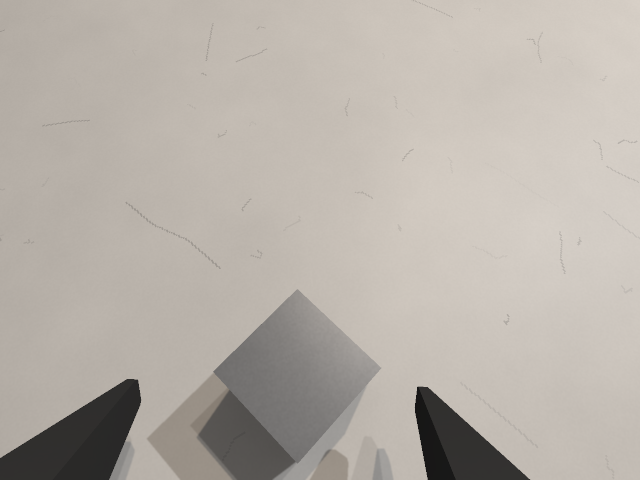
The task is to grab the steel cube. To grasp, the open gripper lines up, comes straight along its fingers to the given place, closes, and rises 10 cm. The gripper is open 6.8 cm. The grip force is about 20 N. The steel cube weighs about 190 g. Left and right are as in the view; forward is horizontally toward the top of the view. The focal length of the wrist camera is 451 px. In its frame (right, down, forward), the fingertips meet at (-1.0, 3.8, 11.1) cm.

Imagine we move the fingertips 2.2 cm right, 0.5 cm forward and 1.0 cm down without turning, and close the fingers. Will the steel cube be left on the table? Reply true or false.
true

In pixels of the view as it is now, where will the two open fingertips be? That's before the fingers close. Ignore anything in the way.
(238, 375) and (489, 382)

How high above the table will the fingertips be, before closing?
1.5 cm
